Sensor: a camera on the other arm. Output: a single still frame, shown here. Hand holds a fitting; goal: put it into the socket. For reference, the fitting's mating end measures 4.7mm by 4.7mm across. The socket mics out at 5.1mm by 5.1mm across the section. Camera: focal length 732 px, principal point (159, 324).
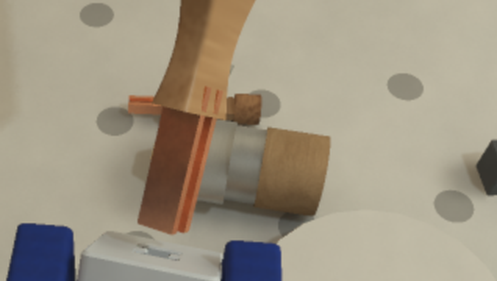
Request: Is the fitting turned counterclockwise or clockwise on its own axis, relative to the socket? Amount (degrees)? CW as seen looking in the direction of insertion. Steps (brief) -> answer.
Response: Across its tip, its midline runs from (146, 222) to (180, 234)
Matched to the socket, that would run from (143, 223) to (182, 233)
So it's rolled about 21° clockwise
Final answer: clockwise, 21°

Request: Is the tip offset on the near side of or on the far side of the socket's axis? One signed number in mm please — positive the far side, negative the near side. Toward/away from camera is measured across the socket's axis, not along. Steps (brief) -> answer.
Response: Tip at (163, 228), socket at (158, 251)
Gap along the axis ≈ 2.9 mm
Pushed straight in, it lands at (158, 252)
Its miss has a component of 0.3 px to the near side
Scale that way ≈ 1.67 px/mm
Offset = 0.3 / 1.67 = 0.2 mm
Final answer: -0.2

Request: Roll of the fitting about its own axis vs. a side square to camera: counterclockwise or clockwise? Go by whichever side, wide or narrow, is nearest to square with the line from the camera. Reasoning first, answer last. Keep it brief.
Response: Across its tip, its midline runs from (146, 222) to (180, 234)
Square to the camera, that would run from (143, 223) to (182, 233)
So it's rolled about 25° clockwise
Final answer: clockwise

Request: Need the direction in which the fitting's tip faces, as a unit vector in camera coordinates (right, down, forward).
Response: [-0.23, 0.93, 0.29]

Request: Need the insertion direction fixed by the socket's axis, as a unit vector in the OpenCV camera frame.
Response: [-0.18, 0.94, 0.29]

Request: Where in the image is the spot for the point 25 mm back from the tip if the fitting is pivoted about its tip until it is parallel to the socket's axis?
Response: (204, 2)
